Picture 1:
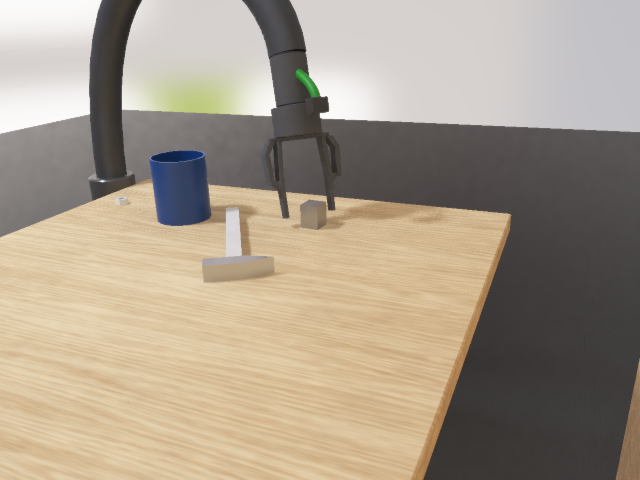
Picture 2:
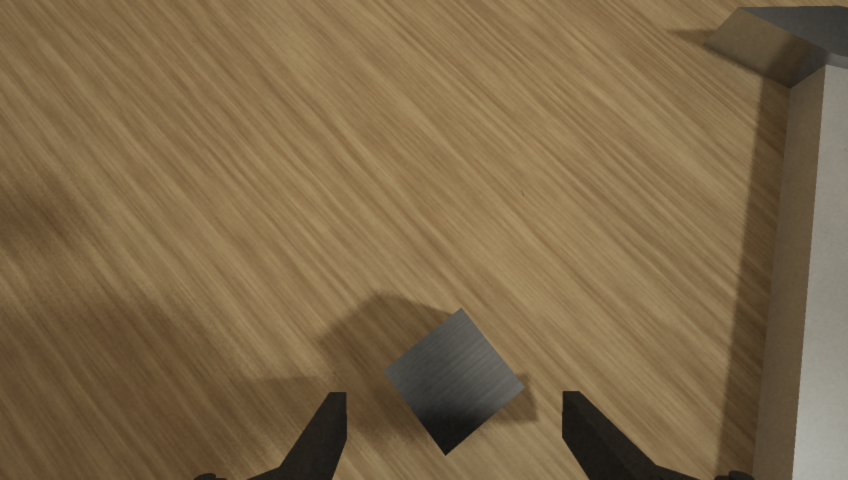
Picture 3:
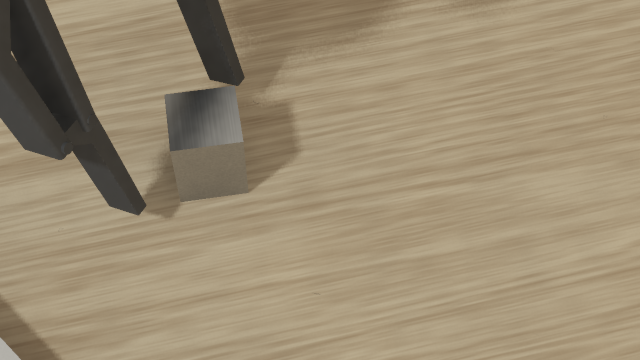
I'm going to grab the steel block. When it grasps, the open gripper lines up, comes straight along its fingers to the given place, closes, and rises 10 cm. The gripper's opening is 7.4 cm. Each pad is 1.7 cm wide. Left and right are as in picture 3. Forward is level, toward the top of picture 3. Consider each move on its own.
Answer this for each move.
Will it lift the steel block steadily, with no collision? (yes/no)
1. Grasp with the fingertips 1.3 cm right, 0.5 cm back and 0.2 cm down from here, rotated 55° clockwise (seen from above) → yes
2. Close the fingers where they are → no
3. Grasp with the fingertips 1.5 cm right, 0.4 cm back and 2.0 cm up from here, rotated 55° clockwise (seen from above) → yes
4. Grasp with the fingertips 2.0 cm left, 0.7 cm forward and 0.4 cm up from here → no
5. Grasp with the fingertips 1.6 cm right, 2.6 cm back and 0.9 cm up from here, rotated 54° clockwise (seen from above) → yes
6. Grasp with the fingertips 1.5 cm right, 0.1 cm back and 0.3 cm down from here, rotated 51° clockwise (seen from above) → yes
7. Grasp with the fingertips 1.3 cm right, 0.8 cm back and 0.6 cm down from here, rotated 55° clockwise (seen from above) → yes
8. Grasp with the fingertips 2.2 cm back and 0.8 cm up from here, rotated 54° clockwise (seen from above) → yes
